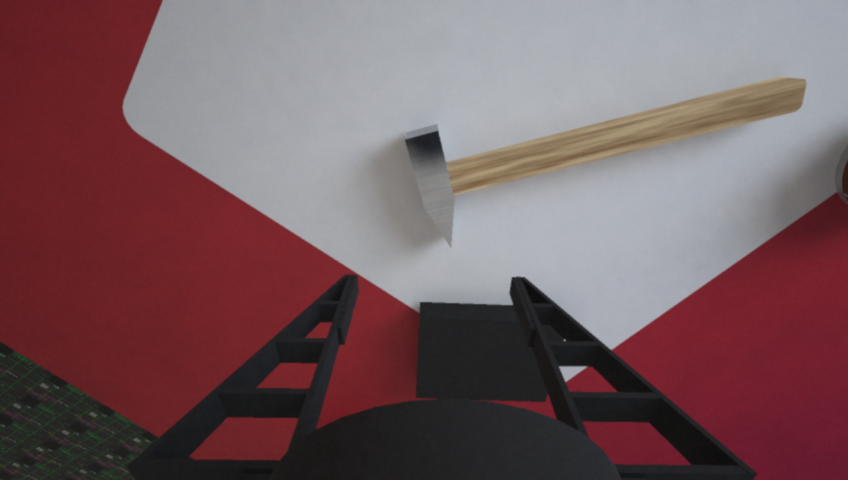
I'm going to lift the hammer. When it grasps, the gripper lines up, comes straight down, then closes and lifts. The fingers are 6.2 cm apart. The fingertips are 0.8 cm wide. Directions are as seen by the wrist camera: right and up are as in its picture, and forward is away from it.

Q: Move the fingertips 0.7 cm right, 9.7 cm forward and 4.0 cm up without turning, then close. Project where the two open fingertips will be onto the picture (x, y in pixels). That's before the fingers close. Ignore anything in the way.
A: (394, 206) and (486, 208)

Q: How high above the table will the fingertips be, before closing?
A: 2.0 cm

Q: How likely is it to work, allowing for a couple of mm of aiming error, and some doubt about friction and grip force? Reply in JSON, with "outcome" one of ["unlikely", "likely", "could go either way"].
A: {"outcome": "could go either way"}

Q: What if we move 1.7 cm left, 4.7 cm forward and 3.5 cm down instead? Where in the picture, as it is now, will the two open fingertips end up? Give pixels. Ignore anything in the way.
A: (343, 338) and (458, 339)

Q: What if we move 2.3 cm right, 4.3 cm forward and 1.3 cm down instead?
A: (417, 297) and (535, 299)

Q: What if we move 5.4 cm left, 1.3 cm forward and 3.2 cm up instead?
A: (241, 207) and (380, 209)

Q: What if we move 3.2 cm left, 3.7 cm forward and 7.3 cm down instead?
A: (309, 418) and (430, 419)

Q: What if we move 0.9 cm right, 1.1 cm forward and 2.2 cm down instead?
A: (384, 330) and (525, 332)

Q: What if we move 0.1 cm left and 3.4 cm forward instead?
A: (369, 275) and (493, 276)

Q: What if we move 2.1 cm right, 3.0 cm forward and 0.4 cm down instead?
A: (411, 284) and (538, 286)
